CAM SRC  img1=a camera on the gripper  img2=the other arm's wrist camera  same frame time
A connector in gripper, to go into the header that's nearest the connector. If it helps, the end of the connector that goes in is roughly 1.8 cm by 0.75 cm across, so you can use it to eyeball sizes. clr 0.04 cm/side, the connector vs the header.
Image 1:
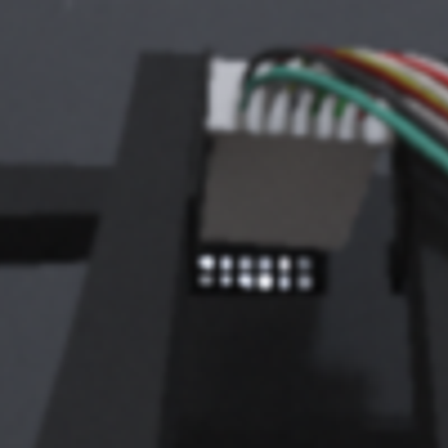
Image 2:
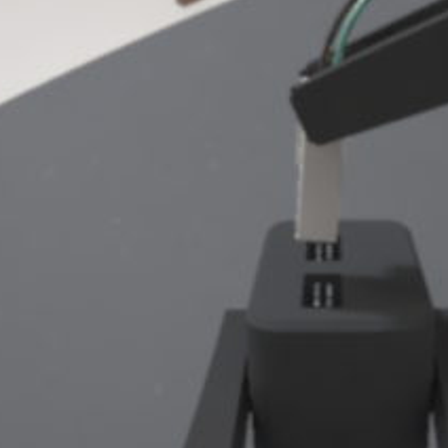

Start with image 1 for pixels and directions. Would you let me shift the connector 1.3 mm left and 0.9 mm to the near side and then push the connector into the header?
Not yet. Swing the connector's back end 4.1 degrees left and 3.9 degrees to the far side, pivoting on its tip. Twist it 2.2 degrees counterclockwise, as seen from its back end. Then make that move, and slide it straight in.
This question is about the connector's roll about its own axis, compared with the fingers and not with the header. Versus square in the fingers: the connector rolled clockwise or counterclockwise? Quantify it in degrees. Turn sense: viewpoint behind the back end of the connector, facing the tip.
0.4 degrees clockwise
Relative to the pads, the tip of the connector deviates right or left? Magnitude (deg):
6.3 degrees left
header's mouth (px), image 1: (255, 267)
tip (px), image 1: (271, 216)
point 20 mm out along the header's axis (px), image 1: (262, 191)
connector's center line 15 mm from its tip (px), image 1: (285, 163)
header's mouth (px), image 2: (322, 289)
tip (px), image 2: (318, 230)
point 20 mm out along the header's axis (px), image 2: (321, 194)
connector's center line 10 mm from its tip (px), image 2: (321, 181)
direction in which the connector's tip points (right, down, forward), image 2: [-0.07, 0.97, 0.22]
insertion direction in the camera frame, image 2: [0.00, 0.96, 0.28]
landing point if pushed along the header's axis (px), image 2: (318, 287)
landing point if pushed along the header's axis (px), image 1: (266, 262)
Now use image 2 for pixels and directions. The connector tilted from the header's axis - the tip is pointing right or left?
left
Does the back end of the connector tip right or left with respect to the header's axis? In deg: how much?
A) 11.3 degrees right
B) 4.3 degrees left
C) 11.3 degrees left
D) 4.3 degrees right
D
